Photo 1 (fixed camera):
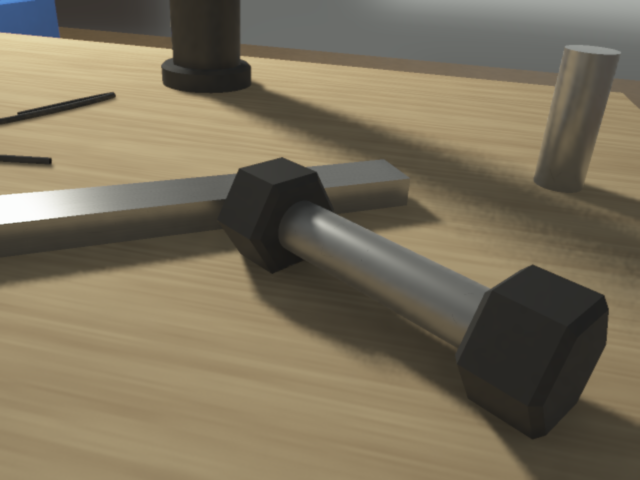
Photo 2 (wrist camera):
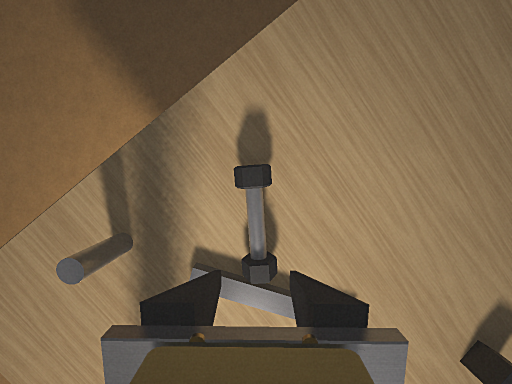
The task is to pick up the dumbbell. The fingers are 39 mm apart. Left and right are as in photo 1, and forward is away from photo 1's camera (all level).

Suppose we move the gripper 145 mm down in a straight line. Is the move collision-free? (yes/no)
yes
